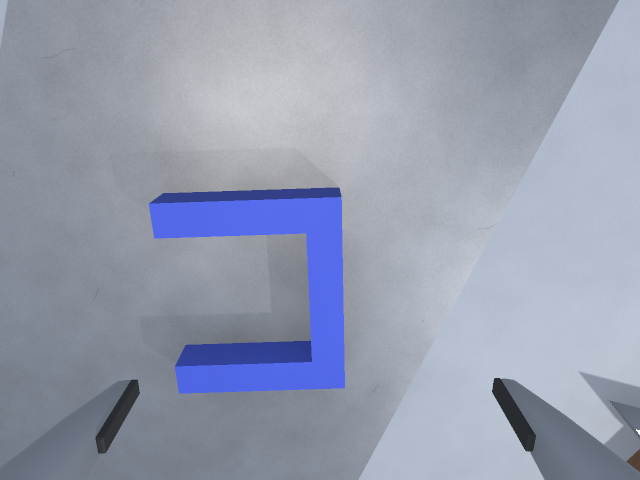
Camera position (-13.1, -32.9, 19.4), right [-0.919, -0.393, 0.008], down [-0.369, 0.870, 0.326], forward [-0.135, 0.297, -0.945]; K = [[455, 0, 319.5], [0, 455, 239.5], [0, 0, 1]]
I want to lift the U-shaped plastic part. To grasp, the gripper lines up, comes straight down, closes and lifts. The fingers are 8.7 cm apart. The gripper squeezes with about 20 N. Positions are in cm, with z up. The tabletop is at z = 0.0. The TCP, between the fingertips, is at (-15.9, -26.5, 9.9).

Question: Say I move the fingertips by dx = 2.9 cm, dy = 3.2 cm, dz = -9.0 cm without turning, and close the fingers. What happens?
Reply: A finger hits the U-shaped plastic part on the way in.
